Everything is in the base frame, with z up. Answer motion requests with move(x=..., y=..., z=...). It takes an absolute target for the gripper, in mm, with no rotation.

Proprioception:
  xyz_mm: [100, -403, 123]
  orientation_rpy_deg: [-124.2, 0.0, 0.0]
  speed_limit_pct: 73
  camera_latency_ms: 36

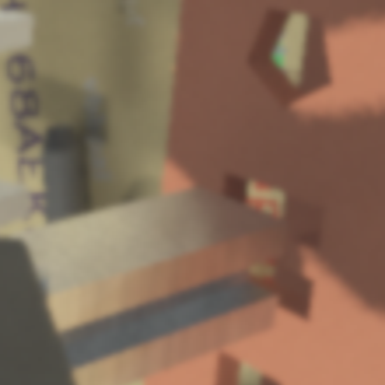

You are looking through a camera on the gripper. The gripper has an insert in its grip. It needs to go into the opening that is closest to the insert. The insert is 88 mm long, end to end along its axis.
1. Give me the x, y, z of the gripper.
[100, -403, 123]
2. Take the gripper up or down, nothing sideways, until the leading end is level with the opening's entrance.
move(x=100, y=-403, z=114)
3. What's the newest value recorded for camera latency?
36 ms
